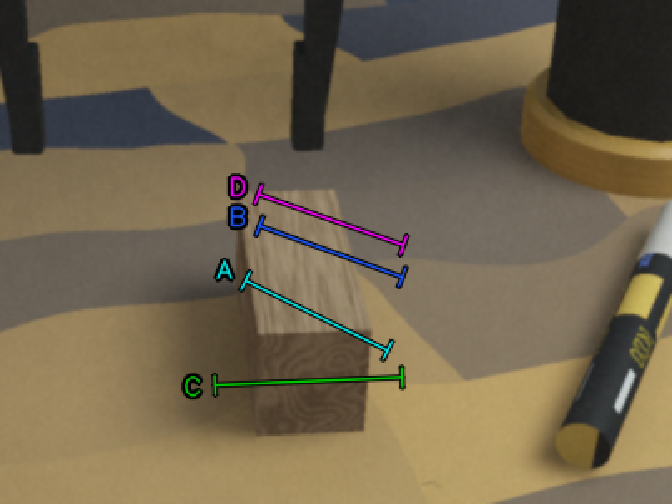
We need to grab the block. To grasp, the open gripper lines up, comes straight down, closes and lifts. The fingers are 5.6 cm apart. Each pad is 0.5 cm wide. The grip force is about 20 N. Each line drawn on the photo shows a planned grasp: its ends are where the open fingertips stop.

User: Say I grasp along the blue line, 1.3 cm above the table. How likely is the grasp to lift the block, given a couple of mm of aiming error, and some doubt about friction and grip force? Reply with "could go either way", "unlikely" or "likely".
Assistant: unlikely
